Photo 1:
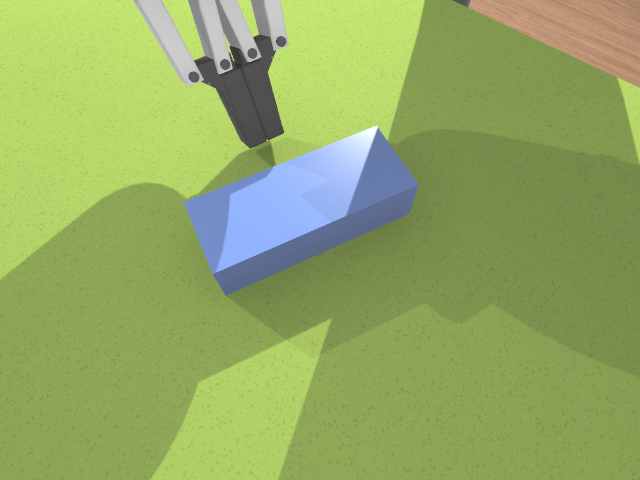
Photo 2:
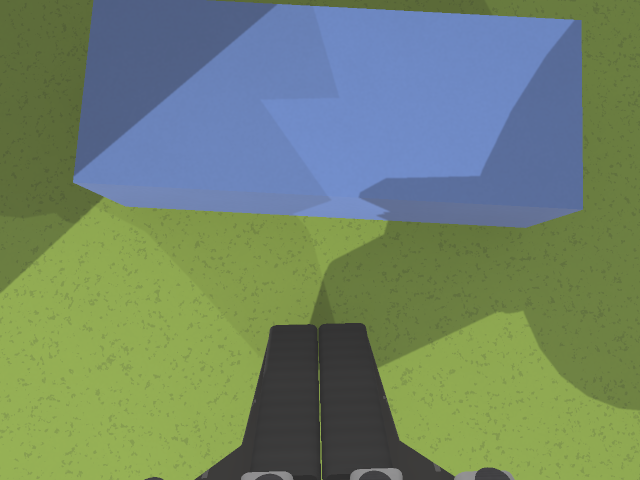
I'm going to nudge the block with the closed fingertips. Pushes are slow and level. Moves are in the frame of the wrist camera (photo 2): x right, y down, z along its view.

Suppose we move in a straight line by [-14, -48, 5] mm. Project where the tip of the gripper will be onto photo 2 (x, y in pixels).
[255, 142]

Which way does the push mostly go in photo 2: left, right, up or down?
up

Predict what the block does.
It slides, and turns clockwise by about 20° (seen from above).

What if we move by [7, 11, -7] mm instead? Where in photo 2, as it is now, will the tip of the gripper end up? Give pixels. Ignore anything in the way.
[352, 422]
